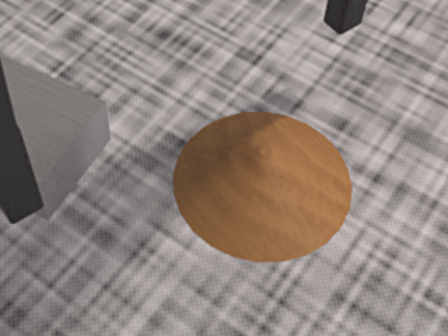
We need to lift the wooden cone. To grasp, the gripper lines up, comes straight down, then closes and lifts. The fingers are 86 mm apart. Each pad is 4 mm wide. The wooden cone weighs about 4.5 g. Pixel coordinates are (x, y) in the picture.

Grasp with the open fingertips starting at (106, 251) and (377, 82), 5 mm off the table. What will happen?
It slips out of the fingers as they lift.
